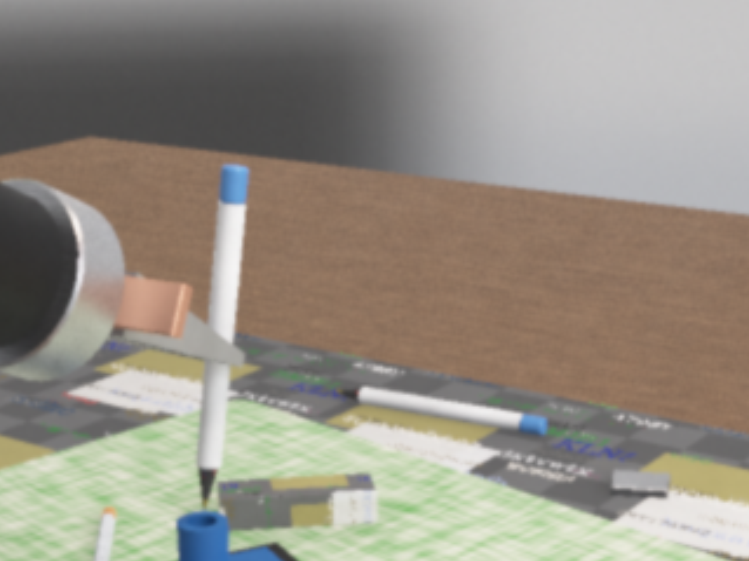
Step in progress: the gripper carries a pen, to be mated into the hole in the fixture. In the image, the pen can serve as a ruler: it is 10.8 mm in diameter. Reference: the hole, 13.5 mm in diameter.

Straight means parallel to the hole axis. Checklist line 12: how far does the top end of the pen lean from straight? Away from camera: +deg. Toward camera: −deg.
4°

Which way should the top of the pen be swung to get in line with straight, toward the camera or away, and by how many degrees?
Toward the camera, 4°

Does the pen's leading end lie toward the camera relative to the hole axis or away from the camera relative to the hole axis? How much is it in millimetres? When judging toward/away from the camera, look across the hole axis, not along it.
Can't tell exactly from this view: somewhere between 9.0 mm toward and 3.0 mm away. A closer look or another angle would help.

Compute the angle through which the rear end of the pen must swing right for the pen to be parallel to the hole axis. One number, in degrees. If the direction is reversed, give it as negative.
-8

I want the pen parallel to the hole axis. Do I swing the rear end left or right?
left

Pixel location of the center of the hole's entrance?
[202, 520]

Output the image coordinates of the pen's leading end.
[204, 509]

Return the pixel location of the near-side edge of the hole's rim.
[202, 526]

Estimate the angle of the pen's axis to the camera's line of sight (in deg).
72

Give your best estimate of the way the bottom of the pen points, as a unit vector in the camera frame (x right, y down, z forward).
[-0.11, 0.94, 0.33]

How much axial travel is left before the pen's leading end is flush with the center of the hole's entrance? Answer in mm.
6.5 mm

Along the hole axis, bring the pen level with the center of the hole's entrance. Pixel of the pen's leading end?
[205, 523]
